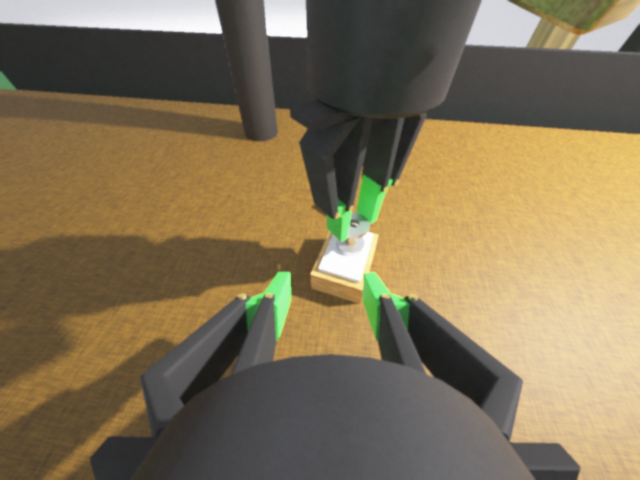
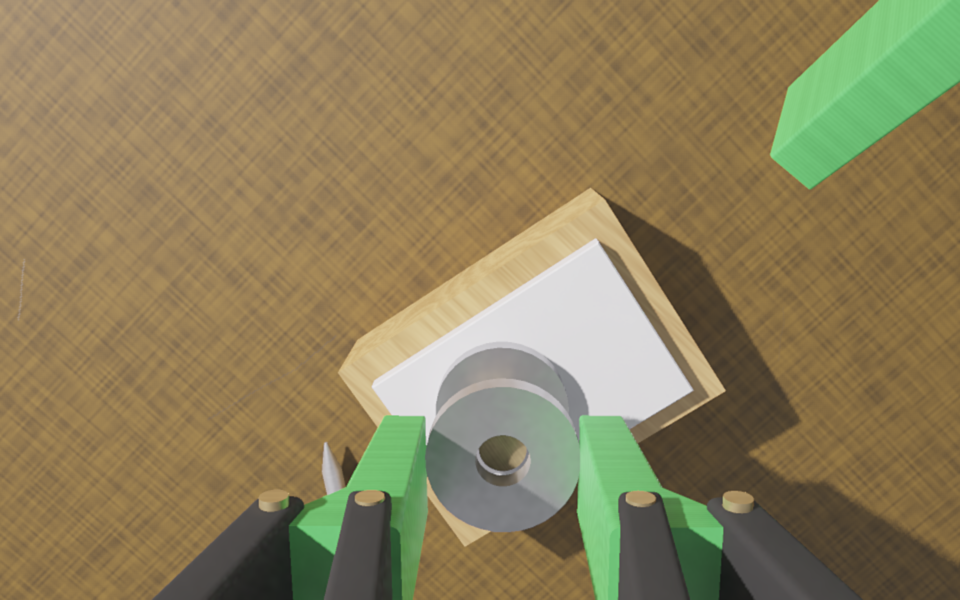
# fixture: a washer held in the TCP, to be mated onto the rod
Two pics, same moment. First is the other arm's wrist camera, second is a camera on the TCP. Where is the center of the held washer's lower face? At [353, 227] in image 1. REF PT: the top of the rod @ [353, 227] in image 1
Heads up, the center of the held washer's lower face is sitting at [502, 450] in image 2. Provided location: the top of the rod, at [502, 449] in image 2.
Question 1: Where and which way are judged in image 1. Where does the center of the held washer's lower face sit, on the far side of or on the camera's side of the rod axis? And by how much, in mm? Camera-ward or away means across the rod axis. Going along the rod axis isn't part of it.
0 mm
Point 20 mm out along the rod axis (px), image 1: [355, 213]
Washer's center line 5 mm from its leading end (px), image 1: [354, 223]
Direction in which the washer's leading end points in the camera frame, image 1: [-0.01, 0.64, 0.77]
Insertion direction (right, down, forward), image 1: [-0.01, 0.64, 0.77]
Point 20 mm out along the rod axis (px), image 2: [503, 490]
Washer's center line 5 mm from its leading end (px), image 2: [502, 459]
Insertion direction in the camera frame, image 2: [0.02, -0.22, 0.98]
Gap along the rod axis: 1 mm
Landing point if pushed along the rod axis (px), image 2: [502, 447]
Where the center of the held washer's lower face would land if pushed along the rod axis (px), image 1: [353, 227]
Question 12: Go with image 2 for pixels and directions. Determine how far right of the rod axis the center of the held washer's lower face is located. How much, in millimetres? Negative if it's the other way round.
0
